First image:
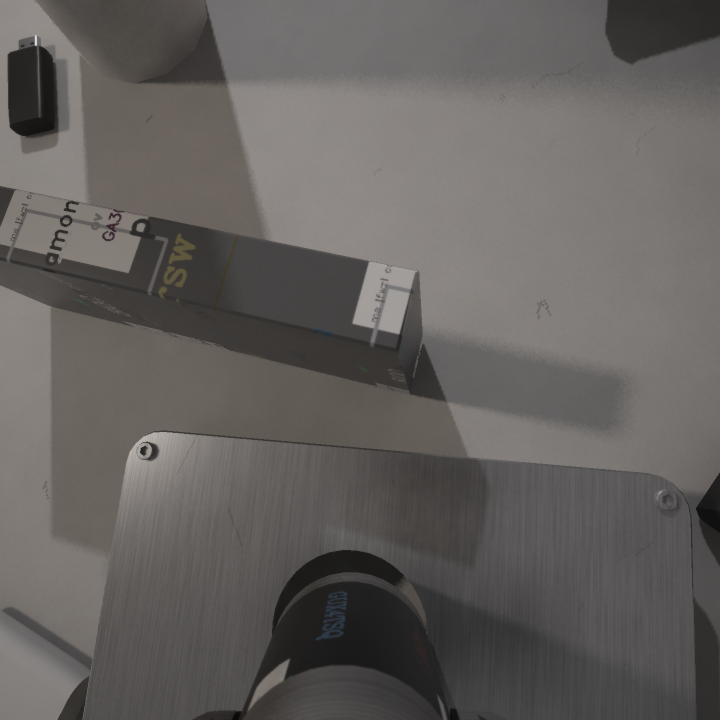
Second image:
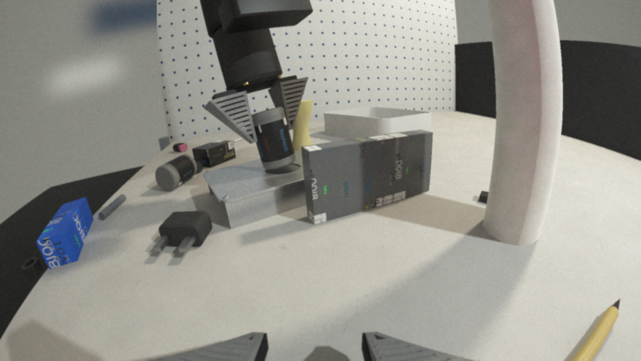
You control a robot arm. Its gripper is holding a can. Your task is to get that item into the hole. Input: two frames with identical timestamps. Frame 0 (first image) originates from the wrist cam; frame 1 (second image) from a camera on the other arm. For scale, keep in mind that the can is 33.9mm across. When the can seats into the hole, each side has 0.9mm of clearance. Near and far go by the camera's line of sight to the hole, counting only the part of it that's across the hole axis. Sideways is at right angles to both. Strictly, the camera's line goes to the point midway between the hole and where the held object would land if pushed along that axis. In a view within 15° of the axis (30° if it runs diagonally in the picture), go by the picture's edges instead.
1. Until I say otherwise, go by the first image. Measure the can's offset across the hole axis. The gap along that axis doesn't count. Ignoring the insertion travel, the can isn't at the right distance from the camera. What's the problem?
It's too far from the camera.
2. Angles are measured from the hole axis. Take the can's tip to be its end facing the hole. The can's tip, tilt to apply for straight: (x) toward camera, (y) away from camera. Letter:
y
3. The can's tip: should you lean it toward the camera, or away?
away
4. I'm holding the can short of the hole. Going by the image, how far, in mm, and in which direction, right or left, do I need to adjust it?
1.9 mm, left
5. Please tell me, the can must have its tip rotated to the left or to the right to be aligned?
To the right.
